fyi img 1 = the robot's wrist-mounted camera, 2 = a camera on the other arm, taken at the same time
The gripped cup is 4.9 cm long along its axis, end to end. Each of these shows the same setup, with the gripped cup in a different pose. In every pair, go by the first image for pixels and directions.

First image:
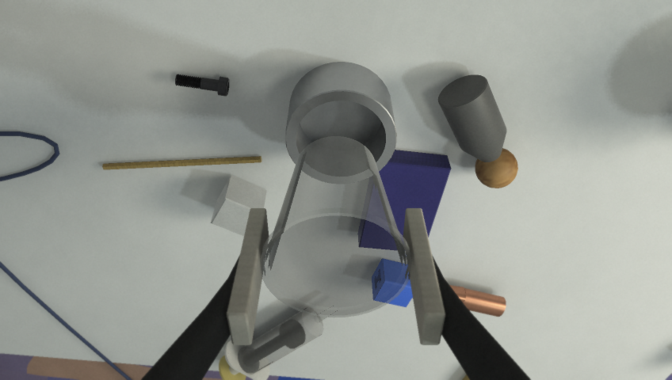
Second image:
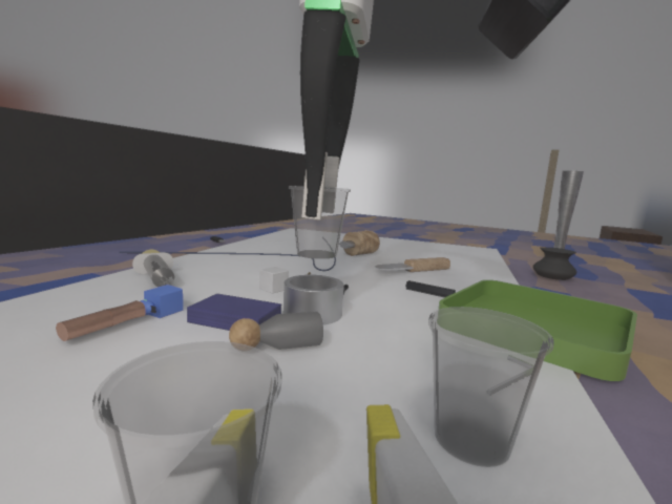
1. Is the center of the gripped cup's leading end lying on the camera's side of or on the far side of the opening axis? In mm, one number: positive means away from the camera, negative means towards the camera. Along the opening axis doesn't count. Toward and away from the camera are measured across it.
-0.7

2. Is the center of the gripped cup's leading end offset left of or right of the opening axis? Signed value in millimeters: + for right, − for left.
-2.0

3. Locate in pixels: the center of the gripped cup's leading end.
[335, 170]

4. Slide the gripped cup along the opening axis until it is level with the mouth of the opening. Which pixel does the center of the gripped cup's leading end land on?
[335, 139]

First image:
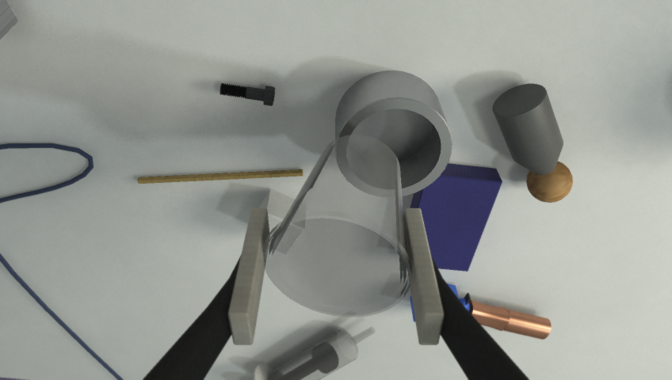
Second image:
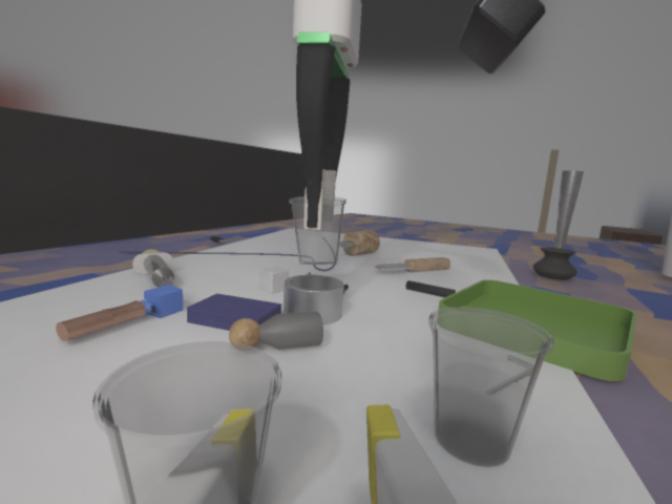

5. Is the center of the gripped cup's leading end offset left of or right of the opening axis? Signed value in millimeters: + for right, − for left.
-13.4

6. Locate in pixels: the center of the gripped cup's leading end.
[359, 168]

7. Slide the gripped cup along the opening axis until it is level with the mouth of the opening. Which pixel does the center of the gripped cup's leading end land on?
[358, 152]

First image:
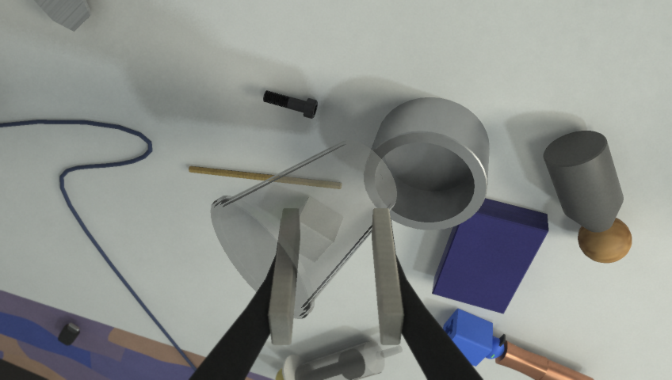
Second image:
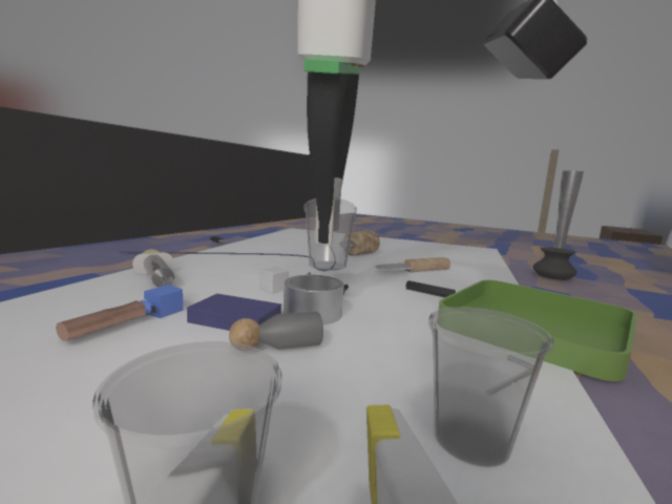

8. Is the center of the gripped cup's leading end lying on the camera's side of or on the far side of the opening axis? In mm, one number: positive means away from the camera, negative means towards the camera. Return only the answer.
-2.6

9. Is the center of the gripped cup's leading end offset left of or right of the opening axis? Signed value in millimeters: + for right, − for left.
-21.2

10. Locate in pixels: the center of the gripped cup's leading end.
[363, 177]

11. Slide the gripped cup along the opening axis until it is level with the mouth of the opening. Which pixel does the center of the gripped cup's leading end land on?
[368, 163]

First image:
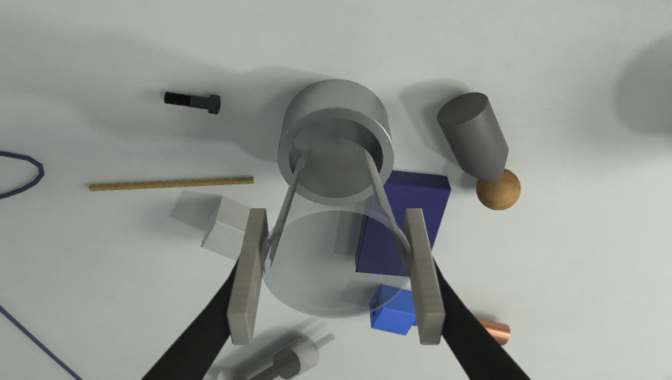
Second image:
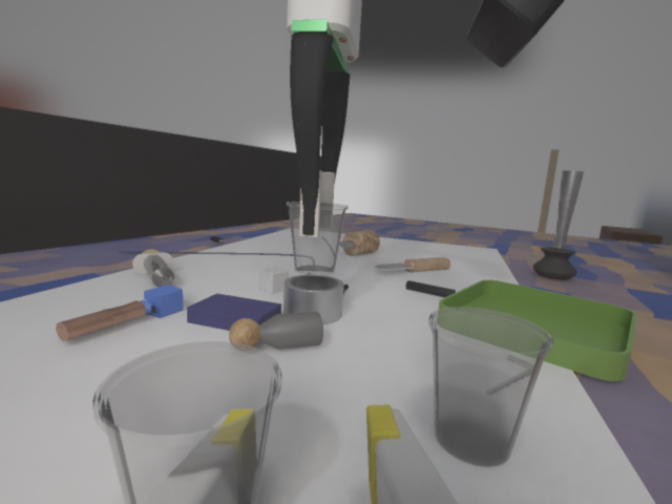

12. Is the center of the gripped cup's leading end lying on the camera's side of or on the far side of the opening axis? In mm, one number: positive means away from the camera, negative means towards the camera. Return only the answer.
0.0

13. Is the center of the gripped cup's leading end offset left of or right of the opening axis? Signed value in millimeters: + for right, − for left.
0.0

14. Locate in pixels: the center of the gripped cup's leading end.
[335, 173]

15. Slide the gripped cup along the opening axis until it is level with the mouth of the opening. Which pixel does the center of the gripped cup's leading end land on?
[335, 160]
